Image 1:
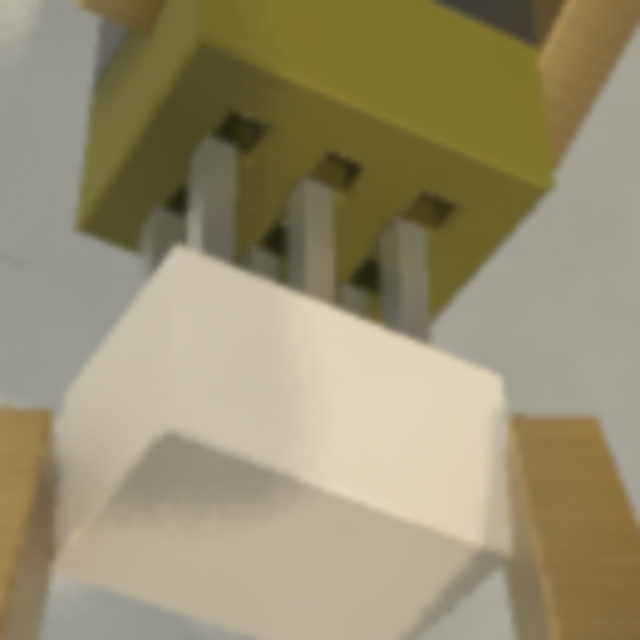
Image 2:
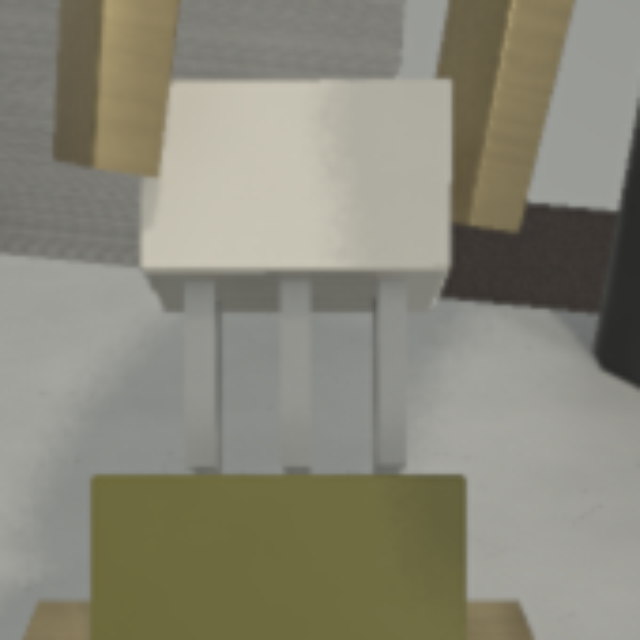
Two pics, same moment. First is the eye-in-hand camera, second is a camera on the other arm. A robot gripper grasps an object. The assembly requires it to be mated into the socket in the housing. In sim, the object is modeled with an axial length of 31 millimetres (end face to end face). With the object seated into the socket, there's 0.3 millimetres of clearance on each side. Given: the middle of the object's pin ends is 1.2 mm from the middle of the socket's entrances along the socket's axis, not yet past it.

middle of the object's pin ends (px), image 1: [282, 227]
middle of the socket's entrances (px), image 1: [310, 212]
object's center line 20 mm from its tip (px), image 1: [280, 433]
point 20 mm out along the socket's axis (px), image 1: [310, 415]
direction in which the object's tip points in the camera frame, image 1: [0.03, -0.76, 0.65]
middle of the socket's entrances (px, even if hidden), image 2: [278, 483]
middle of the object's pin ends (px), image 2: [296, 471]
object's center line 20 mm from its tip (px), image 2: [296, 240]
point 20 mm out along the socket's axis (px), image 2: [278, 250]
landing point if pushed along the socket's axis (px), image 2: [296, 484]
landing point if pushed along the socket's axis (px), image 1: [283, 216]

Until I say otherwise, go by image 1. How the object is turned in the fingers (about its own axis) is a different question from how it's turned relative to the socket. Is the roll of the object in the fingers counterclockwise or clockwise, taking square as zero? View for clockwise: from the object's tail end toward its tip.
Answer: clockwise

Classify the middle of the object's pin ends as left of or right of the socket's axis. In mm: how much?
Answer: 2.0 mm left

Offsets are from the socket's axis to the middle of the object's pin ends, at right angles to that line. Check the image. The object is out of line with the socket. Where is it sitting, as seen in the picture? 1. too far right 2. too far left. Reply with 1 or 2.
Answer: 2
